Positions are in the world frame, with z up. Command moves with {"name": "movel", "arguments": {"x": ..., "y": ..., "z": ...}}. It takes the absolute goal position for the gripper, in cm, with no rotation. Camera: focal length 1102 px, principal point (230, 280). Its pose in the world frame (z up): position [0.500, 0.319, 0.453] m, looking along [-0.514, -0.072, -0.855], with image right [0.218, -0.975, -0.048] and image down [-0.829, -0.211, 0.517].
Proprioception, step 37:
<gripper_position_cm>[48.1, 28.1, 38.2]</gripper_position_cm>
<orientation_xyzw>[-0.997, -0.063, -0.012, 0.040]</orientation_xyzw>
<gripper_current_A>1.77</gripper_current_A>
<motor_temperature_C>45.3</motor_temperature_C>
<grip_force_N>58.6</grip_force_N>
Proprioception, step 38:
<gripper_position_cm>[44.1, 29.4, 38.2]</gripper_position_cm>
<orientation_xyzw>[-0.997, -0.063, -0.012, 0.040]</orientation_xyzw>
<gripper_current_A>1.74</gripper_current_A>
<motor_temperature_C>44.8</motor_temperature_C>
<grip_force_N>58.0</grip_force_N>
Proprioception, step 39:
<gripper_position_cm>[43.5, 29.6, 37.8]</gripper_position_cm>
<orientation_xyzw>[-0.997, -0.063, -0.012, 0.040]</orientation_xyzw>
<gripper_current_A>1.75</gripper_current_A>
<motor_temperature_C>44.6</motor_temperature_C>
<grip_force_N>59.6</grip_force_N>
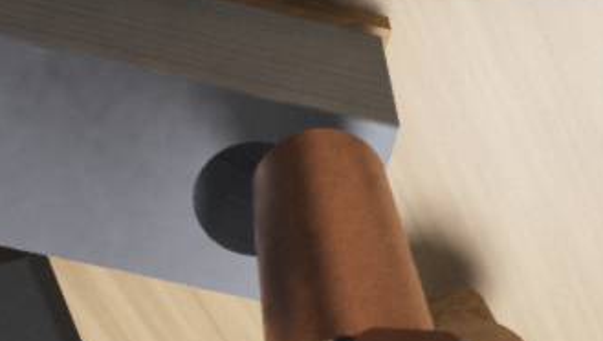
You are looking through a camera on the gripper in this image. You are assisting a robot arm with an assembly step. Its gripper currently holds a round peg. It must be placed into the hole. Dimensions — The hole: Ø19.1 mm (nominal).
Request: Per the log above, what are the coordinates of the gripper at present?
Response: [43.5, 29.6, 37.8]
